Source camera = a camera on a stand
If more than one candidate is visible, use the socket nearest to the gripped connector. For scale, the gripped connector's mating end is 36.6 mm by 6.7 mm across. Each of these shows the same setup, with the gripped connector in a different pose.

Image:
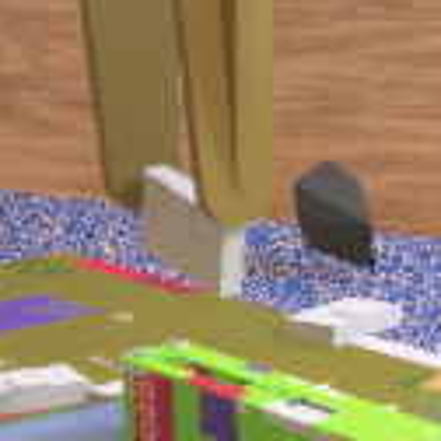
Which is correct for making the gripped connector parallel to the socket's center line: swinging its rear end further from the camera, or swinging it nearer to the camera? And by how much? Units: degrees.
11° further

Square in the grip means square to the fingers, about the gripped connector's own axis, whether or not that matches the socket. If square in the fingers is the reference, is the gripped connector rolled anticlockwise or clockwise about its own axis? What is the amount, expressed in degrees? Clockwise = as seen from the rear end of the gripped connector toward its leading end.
0°

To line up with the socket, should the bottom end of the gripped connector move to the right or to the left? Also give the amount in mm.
3.6 mm right
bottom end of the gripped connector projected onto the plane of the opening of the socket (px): (193, 367)
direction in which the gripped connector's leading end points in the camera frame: [-0.06, 0.94, 0.34]

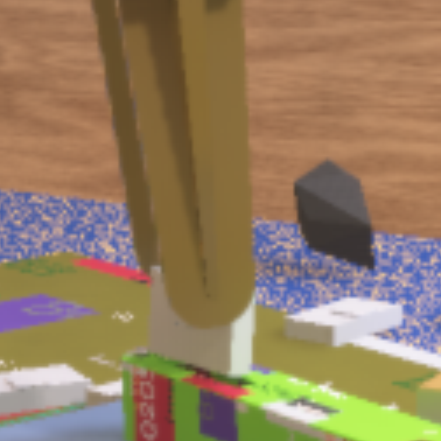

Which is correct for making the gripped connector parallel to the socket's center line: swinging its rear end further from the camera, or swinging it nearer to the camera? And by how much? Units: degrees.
5° nearer

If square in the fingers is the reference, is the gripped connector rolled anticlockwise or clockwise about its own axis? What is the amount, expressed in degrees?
23° anticlockwise

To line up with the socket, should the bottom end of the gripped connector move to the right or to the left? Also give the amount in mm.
2.3 mm right
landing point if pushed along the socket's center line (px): (198, 368)
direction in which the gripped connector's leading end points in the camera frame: [-0.06, 1.00, 0.08]

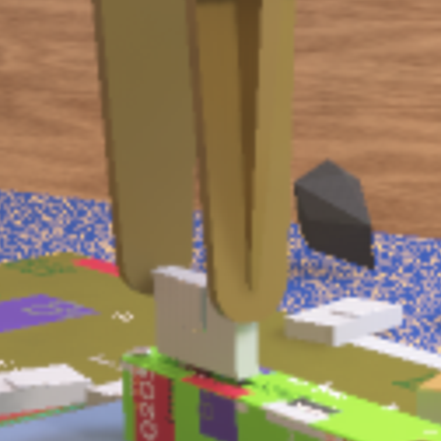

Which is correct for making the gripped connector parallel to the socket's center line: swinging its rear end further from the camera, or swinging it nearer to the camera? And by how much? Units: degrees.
0°

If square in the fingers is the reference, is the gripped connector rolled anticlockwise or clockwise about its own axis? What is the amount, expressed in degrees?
0°

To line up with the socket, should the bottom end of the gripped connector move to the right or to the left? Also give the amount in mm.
0.0 mm
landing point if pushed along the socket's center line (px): (206, 371)
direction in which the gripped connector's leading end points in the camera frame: [0.03, 0.99, 0.16]

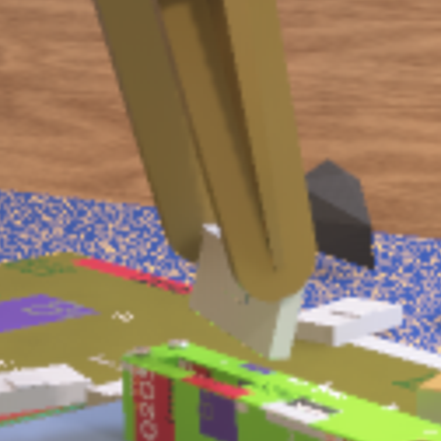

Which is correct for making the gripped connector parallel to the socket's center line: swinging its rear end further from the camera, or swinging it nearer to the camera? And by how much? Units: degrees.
5° further

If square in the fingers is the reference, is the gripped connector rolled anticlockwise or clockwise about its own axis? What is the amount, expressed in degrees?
12° anticlockwise

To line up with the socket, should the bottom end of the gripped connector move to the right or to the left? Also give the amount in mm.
8.4 mm left
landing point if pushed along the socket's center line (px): (238, 365)
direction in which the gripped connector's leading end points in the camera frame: [-0.21, 0.95, 0.24]

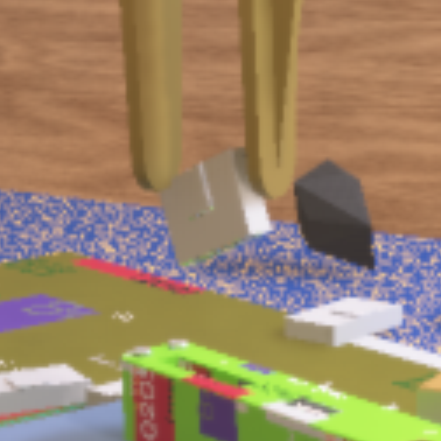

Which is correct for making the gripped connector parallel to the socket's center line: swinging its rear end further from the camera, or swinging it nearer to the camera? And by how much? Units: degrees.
18° nearer

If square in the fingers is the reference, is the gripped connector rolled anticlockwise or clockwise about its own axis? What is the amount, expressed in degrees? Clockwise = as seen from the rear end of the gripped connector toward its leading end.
31° clockwise

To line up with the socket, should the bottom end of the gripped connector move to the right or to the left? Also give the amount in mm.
5.5 mm left
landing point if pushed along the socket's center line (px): (227, 365)
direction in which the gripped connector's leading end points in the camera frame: [0.26, 0.95, -0.15]
